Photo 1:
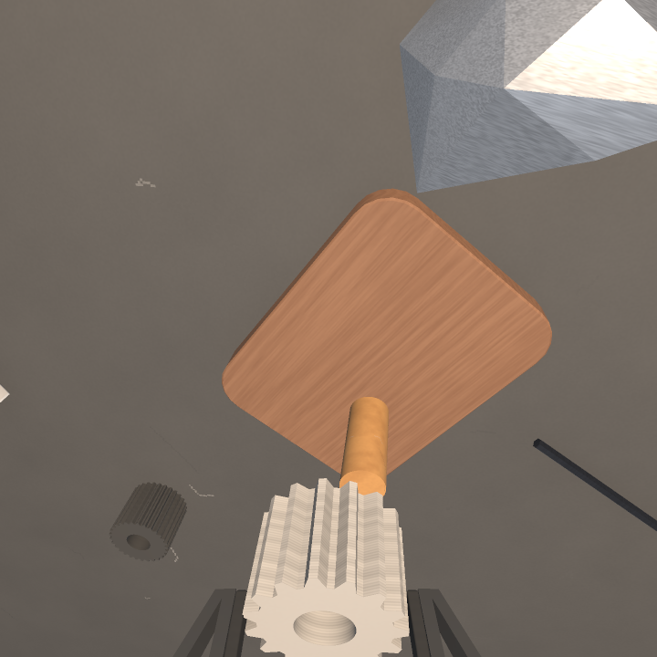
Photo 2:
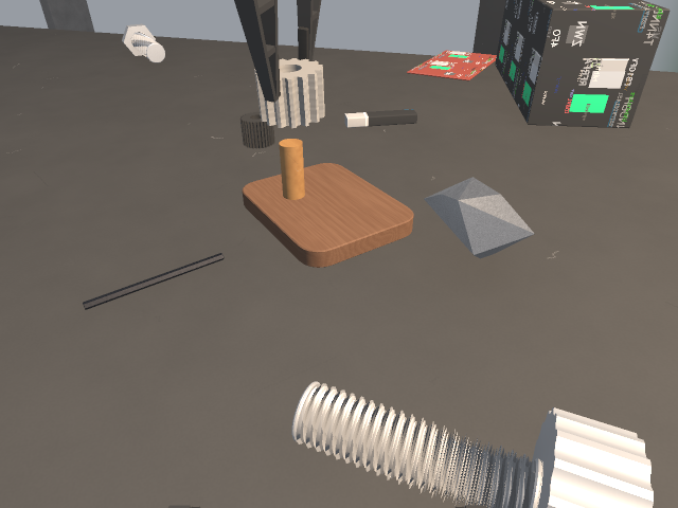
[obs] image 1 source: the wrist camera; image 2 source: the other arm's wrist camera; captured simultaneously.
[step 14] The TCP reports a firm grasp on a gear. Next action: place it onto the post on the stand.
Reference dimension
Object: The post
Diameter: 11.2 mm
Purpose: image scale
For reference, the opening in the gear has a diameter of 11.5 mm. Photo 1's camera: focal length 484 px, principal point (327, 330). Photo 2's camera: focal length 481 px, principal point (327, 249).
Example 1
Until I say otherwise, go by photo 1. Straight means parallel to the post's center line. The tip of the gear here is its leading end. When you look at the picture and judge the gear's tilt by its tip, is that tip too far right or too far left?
The tip is too far left.
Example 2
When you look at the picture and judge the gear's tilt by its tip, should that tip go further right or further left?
The tip should go further right.
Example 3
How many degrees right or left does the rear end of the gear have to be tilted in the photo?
4° left.
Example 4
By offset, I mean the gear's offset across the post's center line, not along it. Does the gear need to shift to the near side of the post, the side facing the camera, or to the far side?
near
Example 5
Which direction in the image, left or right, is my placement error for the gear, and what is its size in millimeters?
Left, 5.9 mm
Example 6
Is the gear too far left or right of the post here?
left
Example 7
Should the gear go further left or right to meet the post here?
right
